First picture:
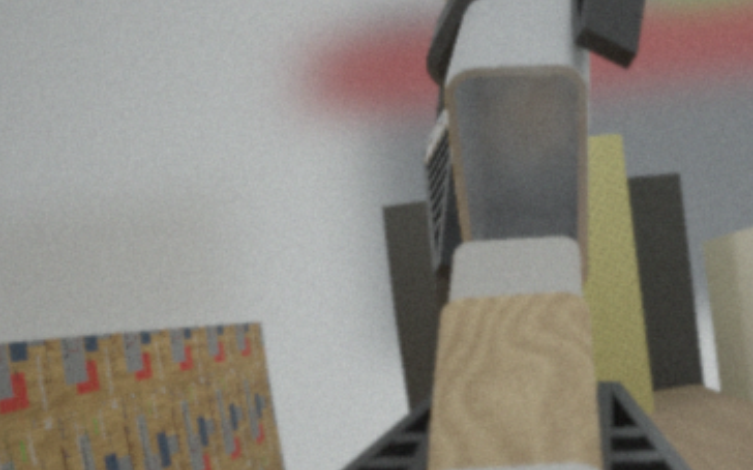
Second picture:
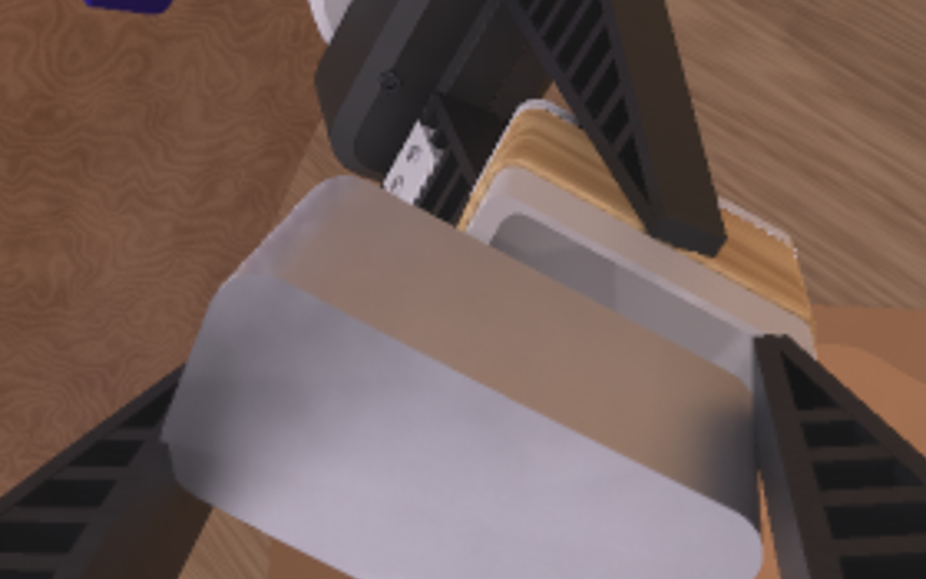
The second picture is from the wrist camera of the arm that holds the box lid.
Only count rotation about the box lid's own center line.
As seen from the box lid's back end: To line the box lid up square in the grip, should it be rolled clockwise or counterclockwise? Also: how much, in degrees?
30° counterclockwise
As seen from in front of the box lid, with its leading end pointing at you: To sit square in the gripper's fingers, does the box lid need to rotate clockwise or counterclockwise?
Clockwise
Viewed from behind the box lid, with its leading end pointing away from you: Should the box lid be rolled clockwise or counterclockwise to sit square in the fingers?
Counterclockwise
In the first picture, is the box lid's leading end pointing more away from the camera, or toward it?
Toward
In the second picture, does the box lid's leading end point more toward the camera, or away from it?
Away
